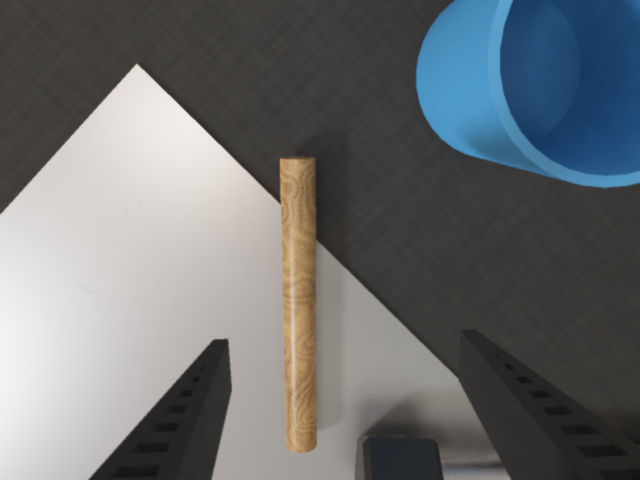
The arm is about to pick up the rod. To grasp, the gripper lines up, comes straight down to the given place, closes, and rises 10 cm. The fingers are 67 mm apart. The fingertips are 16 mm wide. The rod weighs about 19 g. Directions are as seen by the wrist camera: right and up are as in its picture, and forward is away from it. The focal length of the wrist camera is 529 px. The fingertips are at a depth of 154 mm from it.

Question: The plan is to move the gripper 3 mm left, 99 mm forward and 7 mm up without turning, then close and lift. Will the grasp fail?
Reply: Yes.

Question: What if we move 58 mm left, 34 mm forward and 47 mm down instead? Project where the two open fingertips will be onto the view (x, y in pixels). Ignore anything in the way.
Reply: (82, 473) and (271, 465)

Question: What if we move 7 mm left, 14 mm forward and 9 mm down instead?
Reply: (216, 381) and (427, 372)
